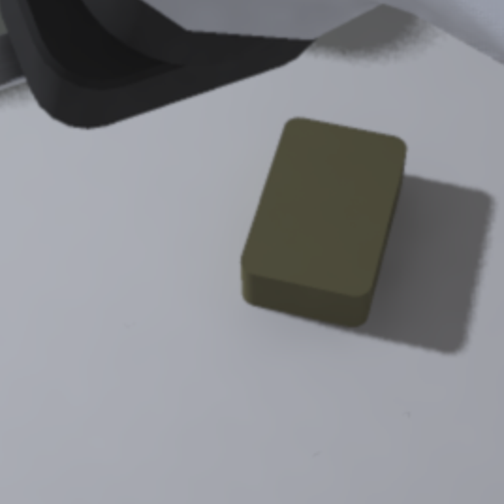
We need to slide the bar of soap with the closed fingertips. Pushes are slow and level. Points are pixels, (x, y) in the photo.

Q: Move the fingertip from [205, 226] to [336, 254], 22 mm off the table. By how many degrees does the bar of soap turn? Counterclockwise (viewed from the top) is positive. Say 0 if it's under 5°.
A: 40
